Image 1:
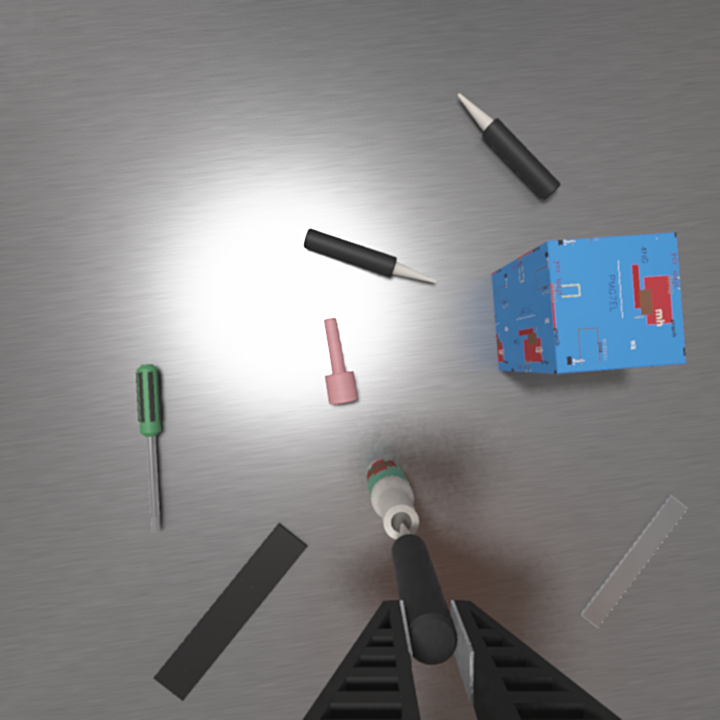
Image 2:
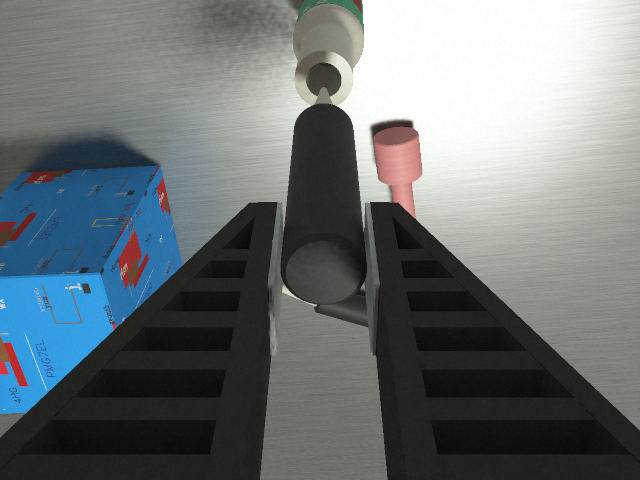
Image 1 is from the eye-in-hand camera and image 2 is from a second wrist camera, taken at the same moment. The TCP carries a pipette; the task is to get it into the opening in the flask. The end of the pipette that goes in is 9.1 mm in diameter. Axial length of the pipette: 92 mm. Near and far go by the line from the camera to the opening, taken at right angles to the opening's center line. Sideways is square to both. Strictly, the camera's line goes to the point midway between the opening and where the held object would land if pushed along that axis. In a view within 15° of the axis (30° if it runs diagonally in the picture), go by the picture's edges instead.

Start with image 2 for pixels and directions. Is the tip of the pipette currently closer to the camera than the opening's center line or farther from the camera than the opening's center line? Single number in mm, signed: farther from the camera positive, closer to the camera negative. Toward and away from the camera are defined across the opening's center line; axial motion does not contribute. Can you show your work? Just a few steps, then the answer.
Image 2: tip at x=323, y=90, opening at x=323, y=80
Image 1: tip at x=402, y=525, opening at x=401, y=522
Let g be the gap along the axis, d the offset away from image 2's camera, and s the offset to the right in image 2
s ≈ 0.3 mm
In image 2 it looks 2.7 mm out along the axis: 0.32 g + 0.95 d = 2.7
In image 1 it looks 1.5 mm out along the axis: 0.34 g - 0.84 d - 0.42 s = 1.5
Solving: g = 6.4 mm, d = 0.7 mm
Answer: 0.7
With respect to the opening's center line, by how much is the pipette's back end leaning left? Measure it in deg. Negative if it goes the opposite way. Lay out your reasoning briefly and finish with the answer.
Tip at x=323, y=90
50 mm back along its center line: x=323, y=166
If it were straight, that would be at x=314, y=166
The difference has a component of 8.7 px right
At about 4.57 px/mm, that's 8.7 / 4.57 = 1.9 mm
Its back end leans asin(1.9 / 50) = 2° that way, so its tip points left
Answer: -2
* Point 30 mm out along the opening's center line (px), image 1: x=410, y=546
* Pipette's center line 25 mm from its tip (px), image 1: x=407, y=546
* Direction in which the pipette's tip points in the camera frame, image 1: [0.00, 0.00, 1.00]
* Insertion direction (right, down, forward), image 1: [-0.04, 0.00, 1.00]
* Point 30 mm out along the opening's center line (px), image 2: x=319, y=118
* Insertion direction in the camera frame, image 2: [0.04, -0.52, 0.85]
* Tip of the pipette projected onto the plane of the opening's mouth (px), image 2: x=324, y=82
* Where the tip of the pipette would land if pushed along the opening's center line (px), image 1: x=400, y=520
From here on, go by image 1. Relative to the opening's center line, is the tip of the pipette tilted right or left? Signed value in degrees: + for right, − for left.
2
